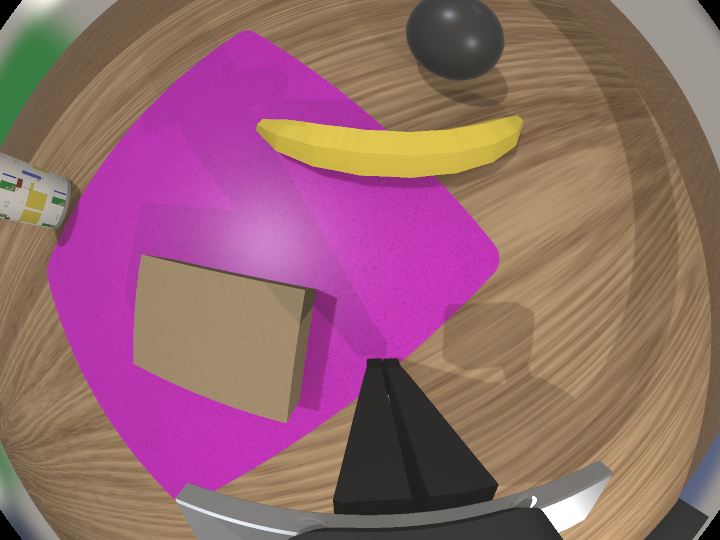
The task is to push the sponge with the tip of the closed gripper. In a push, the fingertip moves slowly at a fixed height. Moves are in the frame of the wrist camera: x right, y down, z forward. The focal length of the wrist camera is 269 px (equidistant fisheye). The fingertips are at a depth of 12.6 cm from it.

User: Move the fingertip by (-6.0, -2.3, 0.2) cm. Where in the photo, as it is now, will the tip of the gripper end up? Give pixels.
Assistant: (262, 316)

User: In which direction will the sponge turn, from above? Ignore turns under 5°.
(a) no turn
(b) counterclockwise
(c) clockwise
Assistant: b
